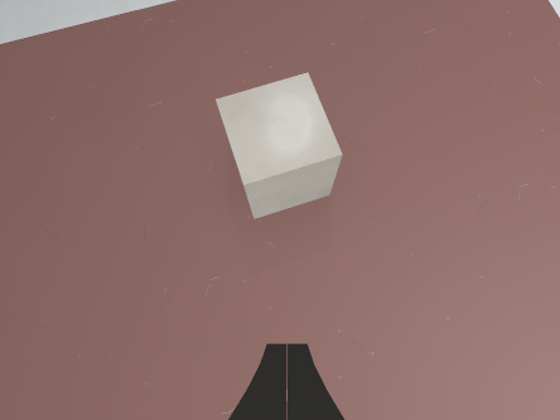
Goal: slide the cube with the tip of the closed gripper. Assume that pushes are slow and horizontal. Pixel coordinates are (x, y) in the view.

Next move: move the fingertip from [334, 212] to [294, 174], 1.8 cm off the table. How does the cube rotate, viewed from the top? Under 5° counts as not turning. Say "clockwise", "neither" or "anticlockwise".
neither
